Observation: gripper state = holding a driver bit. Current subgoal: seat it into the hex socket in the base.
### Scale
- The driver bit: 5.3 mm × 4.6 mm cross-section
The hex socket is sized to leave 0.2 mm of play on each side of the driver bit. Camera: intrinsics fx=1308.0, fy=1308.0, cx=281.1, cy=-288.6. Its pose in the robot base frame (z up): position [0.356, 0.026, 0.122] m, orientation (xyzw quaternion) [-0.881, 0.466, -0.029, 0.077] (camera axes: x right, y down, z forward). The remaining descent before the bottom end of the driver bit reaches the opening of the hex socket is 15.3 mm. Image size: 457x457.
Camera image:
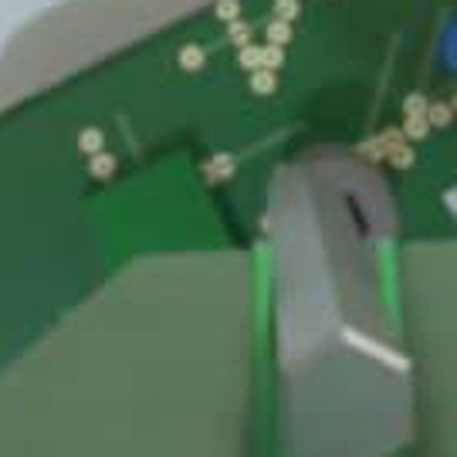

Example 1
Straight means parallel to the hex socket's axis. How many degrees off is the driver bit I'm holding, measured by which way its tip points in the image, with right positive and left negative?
-3°
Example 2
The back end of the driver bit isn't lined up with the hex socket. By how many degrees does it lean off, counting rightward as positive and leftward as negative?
+3°
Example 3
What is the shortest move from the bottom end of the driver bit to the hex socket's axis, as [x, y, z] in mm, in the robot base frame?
[-2.6, -4.5, 0.0]
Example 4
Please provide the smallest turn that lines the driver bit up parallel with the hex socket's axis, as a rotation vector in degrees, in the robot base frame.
[-1, -3, 0]
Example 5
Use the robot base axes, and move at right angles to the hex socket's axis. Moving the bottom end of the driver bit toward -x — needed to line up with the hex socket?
Yes
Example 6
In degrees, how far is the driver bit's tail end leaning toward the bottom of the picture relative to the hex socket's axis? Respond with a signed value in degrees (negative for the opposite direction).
-1
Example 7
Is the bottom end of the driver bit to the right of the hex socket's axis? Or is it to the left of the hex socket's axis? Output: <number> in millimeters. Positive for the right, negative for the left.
-2.2
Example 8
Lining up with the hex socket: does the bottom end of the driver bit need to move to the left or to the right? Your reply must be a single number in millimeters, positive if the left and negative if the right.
-2.2
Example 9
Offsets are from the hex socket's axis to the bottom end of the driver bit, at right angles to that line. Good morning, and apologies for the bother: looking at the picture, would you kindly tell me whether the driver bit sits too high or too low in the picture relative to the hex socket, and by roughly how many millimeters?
Too high, by 4.7 mm
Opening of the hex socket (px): (333, 226)
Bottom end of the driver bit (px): (302, 202)
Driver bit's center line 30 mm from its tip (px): (332, 335)
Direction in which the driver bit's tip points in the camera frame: [-0.02, 0.19, 0.98]
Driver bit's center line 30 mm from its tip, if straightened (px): (299, 353)
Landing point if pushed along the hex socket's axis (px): (303, 160)
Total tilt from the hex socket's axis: 3 deg
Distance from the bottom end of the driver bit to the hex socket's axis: 5.2 mm
